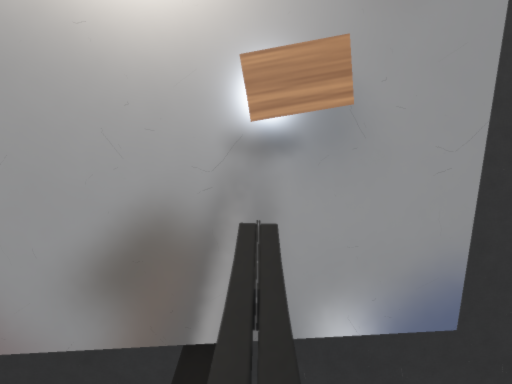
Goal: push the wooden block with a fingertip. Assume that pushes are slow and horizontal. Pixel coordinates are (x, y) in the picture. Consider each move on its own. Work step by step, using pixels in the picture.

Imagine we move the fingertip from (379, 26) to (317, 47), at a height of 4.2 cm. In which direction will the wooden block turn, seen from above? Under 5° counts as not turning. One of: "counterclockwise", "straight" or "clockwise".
Center of mass: (293, 81)
Looking along the push, its line passes 1.4 cm right of the center of mass.
Pushing on the right turns it counterclockwise.
Answer: counterclockwise

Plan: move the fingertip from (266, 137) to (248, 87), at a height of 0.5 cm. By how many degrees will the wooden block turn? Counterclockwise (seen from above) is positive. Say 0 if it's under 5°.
Center of mass: (293, 81)
Looking along the push, its line passes 3.0 cm left of the center of mass.
Pushing on the left turns it clockwise.
Answer: -37

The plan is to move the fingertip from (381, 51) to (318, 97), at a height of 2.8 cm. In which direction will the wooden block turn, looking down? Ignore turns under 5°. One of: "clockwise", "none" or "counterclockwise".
Center of mass: (293, 81)
Looking along the push, its line passes 1.8 cm left of the center of mass.
Pushing on the left turns it clockwise.
Answer: clockwise
